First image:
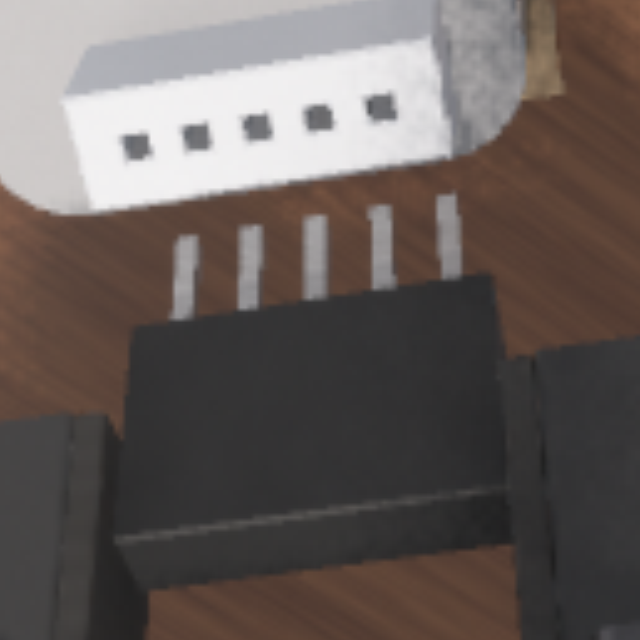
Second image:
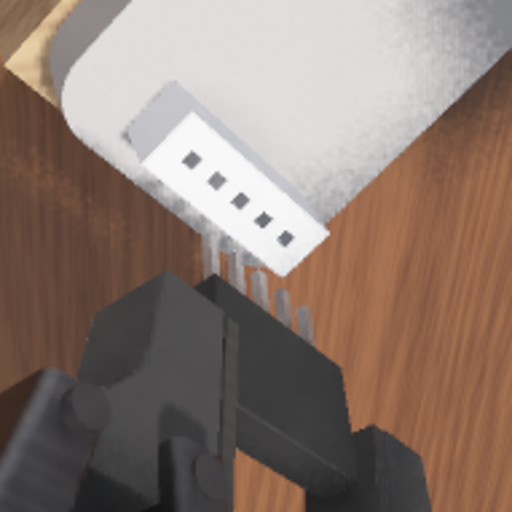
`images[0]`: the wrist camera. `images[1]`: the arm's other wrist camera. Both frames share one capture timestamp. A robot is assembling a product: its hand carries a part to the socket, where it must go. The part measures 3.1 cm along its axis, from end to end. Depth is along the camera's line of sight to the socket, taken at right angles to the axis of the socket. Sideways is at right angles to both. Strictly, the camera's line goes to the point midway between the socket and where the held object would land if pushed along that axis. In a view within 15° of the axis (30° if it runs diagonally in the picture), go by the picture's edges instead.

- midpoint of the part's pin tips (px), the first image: (317, 223)
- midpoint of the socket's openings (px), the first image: (257, 129)
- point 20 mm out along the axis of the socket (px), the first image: (228, 243)
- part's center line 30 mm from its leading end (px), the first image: (318, 535)
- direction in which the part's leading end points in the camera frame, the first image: [0.01, -0.72, 0.69]
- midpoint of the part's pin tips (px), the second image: (258, 274)
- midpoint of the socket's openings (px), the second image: (241, 202)
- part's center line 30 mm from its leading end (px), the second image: (275, 448)
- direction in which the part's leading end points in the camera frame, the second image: [-0.07, -0.75, 0.66]
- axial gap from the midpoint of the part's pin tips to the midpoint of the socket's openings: 10 mm
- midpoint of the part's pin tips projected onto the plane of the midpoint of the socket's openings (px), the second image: (241, 241)
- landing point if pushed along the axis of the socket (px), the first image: (326, 170)
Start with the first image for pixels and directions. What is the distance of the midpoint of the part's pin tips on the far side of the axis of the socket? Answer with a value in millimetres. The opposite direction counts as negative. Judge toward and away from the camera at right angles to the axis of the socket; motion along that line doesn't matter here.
+2
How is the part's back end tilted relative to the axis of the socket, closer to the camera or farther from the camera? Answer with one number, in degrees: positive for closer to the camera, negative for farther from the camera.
-15
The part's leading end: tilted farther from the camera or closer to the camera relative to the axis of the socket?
closer
